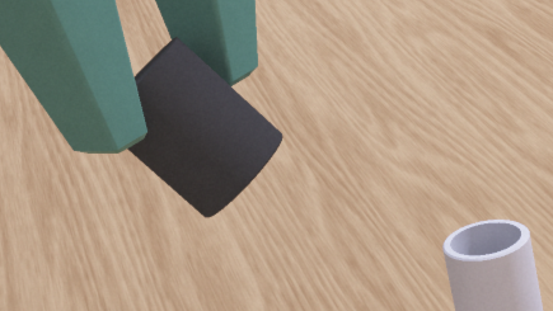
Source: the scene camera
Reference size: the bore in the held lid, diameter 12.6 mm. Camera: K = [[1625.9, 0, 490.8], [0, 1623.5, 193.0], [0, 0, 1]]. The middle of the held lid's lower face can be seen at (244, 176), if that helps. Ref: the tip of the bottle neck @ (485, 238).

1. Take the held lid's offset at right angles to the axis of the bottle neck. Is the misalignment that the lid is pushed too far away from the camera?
Yes
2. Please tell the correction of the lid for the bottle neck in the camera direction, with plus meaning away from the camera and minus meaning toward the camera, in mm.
-29.0 mm
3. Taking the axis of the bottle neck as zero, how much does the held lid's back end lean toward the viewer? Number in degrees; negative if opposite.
-8
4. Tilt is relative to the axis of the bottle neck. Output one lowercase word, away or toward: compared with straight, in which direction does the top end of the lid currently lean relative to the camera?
away
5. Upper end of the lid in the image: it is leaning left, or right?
left
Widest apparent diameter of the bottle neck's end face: 88 px
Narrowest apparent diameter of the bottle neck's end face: 38 px
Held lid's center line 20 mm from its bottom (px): (142, 84)
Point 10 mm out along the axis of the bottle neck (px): (473, 171)
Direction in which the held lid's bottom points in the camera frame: [0.70, 0.66, 0.27]
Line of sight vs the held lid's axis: 81°
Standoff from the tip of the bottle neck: 4.8 mm
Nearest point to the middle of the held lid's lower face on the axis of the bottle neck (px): (479, 206)
